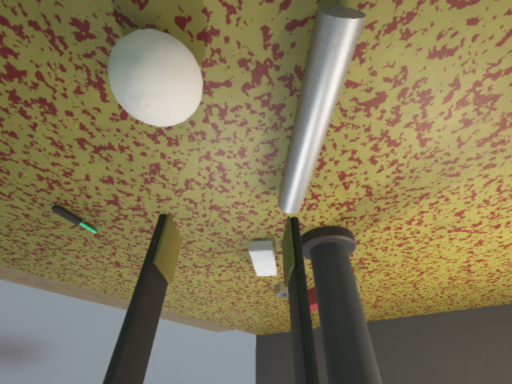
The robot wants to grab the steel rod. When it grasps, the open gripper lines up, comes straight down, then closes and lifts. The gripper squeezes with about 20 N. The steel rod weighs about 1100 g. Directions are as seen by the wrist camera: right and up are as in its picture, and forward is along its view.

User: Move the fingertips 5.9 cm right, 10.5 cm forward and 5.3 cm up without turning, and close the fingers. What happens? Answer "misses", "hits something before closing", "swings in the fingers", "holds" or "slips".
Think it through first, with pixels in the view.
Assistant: Open fingertips: (281, 152) and (335, 153)
Their height above the table: 3.2 cm
Way in: clear.
Between the pads: nothing. They close 0.2 cm short of it.
Answer: misses

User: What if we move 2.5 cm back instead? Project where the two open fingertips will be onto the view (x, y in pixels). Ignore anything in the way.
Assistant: (153, 239) and (292, 242)

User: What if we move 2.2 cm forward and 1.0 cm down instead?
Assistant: (190, 240) and (279, 242)

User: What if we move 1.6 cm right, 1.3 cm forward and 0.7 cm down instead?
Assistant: (215, 238) and (311, 239)

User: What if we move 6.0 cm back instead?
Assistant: (75, 275) and (319, 279)

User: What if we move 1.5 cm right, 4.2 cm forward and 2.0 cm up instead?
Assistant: (223, 185) and (300, 187)

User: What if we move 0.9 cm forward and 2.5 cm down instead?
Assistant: (182, 275) and (282, 277)

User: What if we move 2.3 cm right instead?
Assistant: (226, 228) and (333, 230)

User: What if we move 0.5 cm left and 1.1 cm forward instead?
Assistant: (173, 225) and (271, 227)
